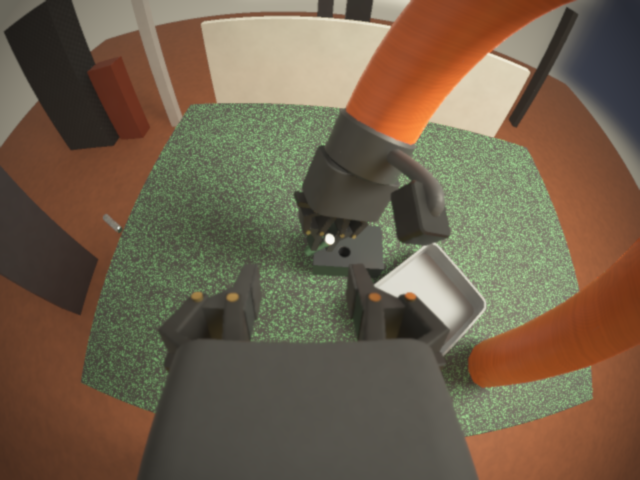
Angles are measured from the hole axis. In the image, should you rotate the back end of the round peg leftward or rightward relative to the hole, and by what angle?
Leftward, 25°
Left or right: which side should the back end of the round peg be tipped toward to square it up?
Left
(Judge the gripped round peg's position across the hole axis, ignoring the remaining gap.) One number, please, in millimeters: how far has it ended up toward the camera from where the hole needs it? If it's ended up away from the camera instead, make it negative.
+8.7 mm
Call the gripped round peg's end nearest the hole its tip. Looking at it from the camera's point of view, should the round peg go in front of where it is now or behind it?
behind
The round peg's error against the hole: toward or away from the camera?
Toward
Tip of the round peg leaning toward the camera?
No
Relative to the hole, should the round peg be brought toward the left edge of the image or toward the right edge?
It should be brought toward the right edge.
